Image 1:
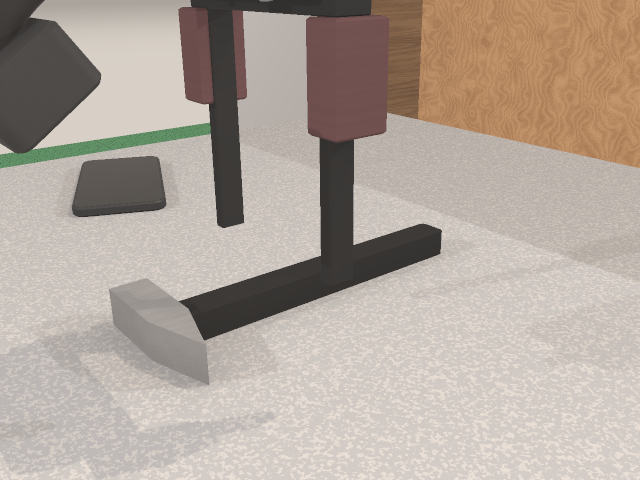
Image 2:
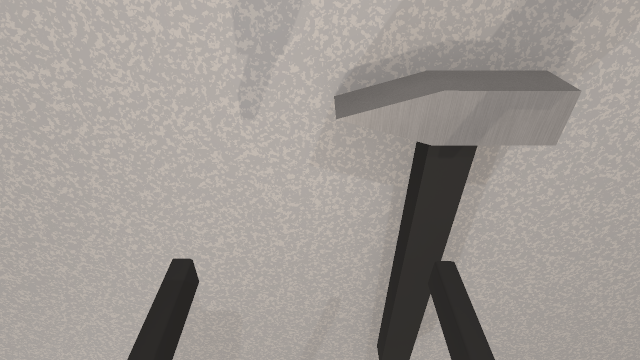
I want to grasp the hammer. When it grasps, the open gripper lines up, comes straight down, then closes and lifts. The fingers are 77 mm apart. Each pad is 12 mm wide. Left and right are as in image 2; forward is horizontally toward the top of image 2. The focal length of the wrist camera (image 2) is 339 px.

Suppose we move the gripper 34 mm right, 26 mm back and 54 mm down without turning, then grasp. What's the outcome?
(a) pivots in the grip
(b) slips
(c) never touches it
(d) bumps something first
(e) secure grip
a
